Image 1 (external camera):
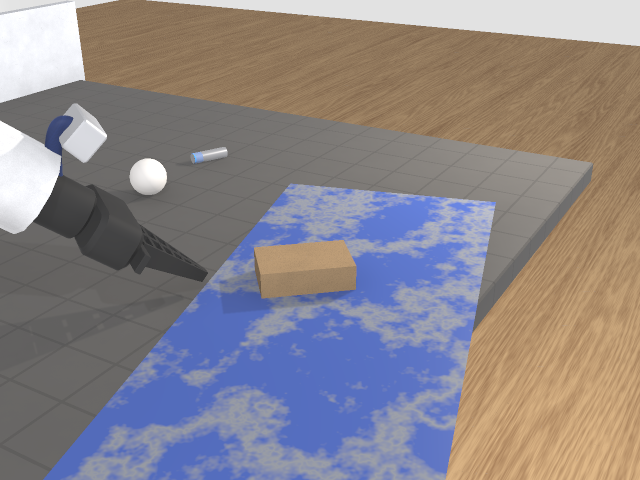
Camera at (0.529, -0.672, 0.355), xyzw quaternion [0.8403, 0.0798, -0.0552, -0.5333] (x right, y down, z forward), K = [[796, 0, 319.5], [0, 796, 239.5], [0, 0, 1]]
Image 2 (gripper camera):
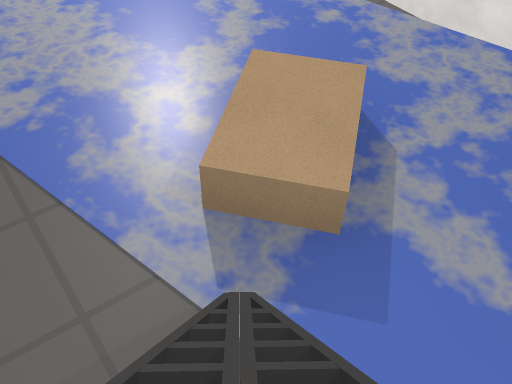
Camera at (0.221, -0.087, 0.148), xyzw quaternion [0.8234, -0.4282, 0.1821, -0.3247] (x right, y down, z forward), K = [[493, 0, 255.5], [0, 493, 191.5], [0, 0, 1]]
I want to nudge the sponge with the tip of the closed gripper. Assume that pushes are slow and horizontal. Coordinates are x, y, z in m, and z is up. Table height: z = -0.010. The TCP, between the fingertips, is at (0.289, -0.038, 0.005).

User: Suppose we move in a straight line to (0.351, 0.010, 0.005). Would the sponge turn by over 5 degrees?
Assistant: Yes

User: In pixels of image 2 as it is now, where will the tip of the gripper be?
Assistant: (234, 150)

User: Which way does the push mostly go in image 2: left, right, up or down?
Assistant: up

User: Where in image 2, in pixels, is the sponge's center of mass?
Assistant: (291, 131)

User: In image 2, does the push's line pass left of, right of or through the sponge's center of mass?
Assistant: Left of it
